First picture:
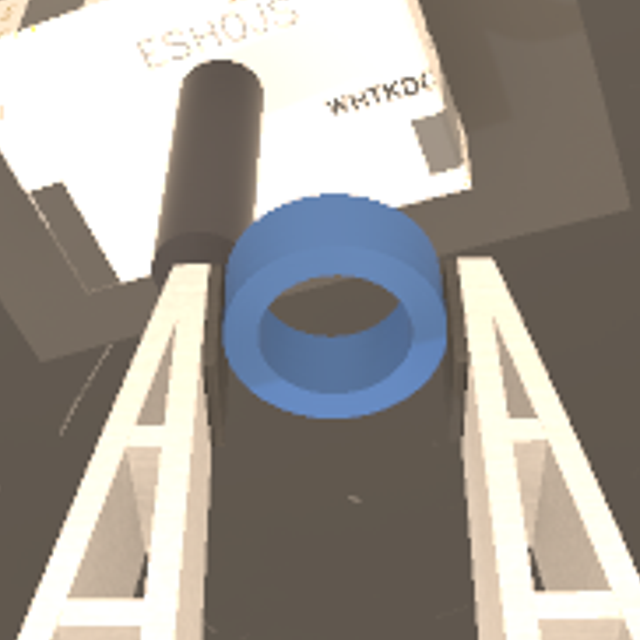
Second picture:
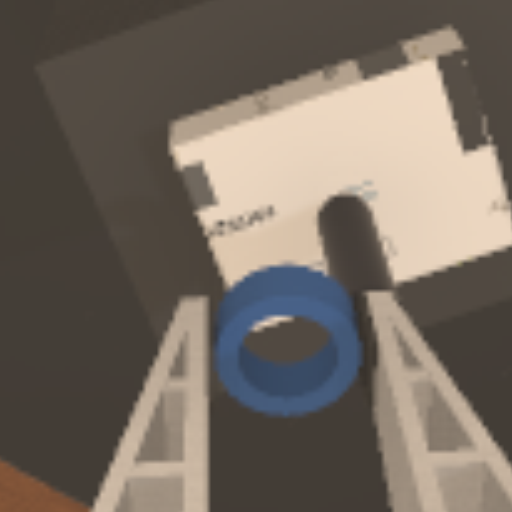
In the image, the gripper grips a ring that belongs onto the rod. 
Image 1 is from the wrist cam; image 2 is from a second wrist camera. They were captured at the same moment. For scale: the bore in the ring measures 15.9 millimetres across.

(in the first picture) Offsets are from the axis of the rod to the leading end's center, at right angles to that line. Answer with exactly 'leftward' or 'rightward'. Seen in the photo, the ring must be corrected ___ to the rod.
leftward
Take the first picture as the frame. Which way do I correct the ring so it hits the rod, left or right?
left
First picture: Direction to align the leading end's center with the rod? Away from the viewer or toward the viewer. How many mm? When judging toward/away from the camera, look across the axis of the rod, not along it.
away, 1 mm
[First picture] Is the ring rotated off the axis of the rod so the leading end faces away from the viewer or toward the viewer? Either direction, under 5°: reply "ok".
ok
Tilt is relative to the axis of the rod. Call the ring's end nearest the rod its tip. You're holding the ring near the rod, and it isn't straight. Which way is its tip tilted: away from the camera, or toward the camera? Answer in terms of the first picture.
away
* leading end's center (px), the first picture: (332, 280)
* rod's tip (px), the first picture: (200, 271)
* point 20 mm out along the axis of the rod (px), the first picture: (186, 400)
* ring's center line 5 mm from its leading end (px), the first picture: (334, 309)
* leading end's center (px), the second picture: (285, 324)
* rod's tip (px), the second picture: (370, 316)
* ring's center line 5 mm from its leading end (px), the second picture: (287, 341)
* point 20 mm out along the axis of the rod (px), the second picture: (387, 384)
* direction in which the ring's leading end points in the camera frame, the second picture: [0.02, -0.52, 0.85]
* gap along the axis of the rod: 2 mm
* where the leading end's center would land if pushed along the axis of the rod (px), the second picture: (284, 319)
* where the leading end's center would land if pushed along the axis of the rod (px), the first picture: (332, 271)
